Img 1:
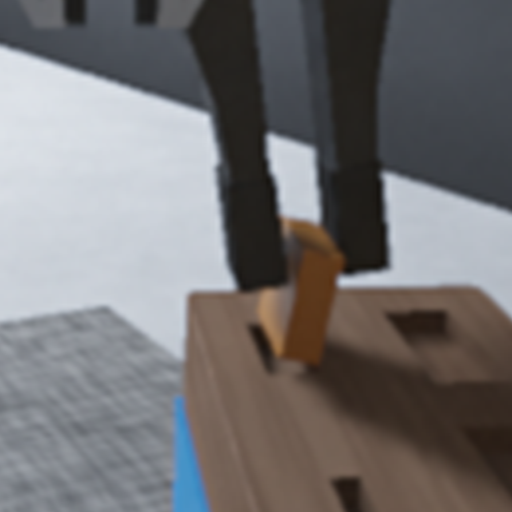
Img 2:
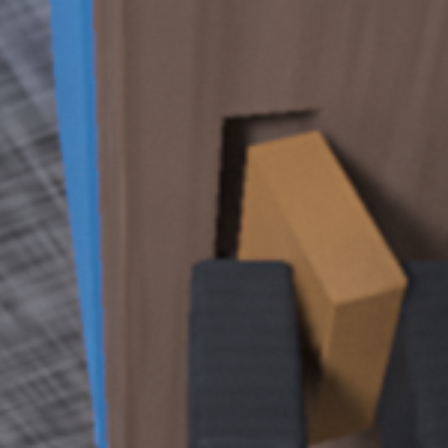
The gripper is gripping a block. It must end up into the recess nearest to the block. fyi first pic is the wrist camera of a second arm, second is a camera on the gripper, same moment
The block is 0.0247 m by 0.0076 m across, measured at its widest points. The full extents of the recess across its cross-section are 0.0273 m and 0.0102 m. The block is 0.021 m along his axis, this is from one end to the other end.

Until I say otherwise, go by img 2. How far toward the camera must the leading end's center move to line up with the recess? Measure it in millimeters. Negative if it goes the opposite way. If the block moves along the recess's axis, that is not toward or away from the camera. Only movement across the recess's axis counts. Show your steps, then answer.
Img 2: leading end at (273, 217), recess at (262, 203)
Img 1: leading end at (286, 338), recess at (281, 346)
Let g be the gap along the axis, d the offset away from img 2's camera, and s the offset to the right in img 2
s ≈ 0.8 mm
In img 2 it looks 1.8 mm out along the axis: 0.75 g + 0.66 d = 1.8
In img 1 it looks 1.6 mm out along the axis: 0.93 g - 0.33 d + 0.15 s = 1.6
Solving: g = 1.8 mm, d = 0.7 mm
Answer: 0.7
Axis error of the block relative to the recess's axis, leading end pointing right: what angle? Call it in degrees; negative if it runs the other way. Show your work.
Leading end at (273, 217)
20 mm back along its center line: (348, 359)
If it were straight, that would be at (311, 366)
The difference has a component of 38.0 px right
At about 10.11 px/mm, that's 38.0 / 10.11 = 3.8 mm
Its back end leans asin(3.8 / 20) = 11° that way, so its leading end points left
Answer: -11
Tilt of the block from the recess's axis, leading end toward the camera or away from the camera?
toward
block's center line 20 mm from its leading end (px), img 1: (309, 241)
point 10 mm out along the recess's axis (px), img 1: (282, 298)
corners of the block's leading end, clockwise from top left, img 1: (257, 313), (293, 319), (318, 366), (278, 359)
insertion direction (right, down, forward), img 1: [0.00, 0.97, 0.24]
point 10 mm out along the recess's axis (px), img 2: (279, 273)
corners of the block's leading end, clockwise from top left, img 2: (247, 144), (316, 128), (295, 281), (234, 297)
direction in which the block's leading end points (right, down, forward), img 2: [-0.33, -0.72, 0.61]
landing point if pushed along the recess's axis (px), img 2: (270, 205)
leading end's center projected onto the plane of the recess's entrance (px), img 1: (286, 347)
